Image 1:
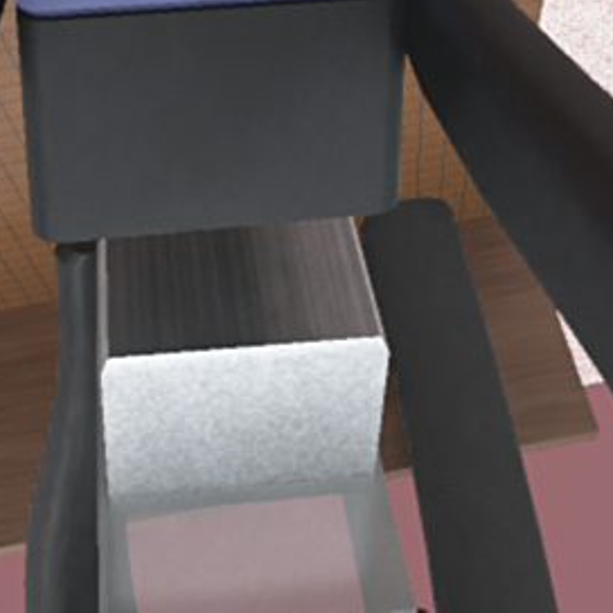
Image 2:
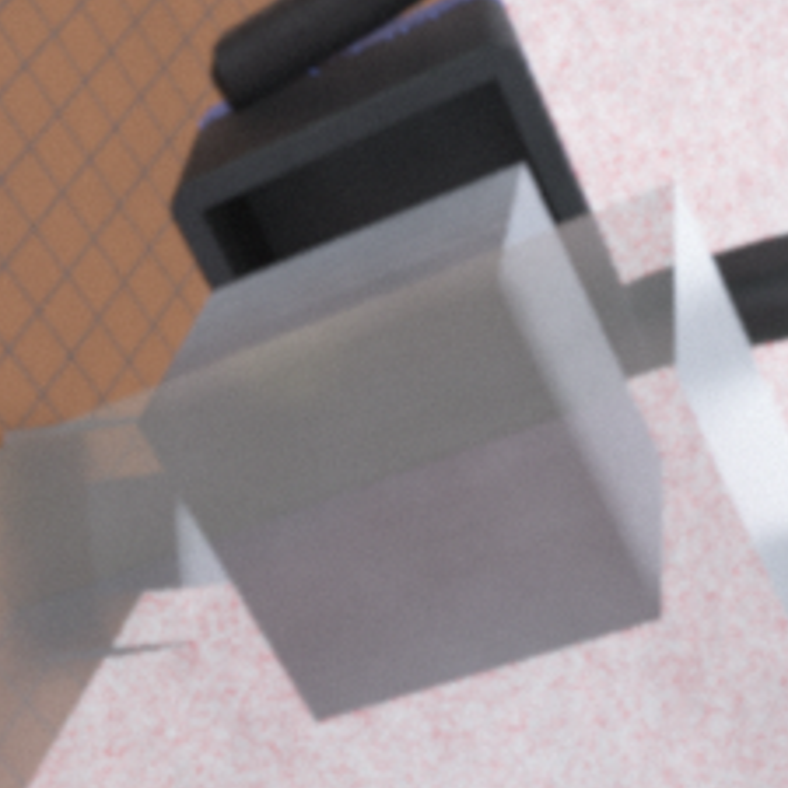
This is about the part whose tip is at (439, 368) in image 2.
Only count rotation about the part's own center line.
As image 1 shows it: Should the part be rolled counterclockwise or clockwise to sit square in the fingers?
counterclockwise

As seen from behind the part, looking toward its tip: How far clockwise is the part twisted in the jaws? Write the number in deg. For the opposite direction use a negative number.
-27

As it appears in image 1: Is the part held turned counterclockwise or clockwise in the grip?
clockwise

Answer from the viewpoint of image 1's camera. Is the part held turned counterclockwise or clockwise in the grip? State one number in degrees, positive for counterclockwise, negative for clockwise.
-27
